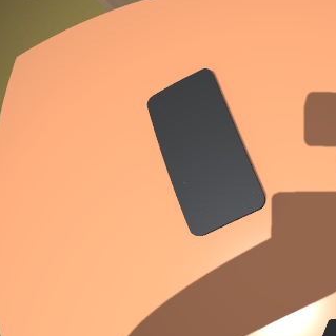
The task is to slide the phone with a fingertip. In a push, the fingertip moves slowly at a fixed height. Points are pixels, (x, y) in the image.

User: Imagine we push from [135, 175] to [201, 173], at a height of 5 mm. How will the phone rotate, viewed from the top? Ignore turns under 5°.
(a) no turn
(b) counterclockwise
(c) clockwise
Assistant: b
